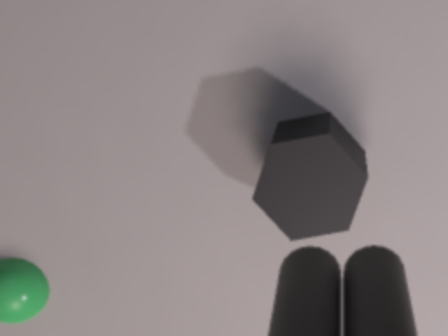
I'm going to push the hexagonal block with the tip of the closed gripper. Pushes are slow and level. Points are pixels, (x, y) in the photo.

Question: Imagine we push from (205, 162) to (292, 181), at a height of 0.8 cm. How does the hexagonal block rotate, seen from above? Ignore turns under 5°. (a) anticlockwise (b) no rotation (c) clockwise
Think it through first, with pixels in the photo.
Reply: In the photo, it goes mostly right.
The center of mass is at (311, 173). Projected to the push's height, it's at (312, 165).
The push's line passes below the center of mass.
Pushing right, below the center of mass, turns it counterclockwise.
Answer: a
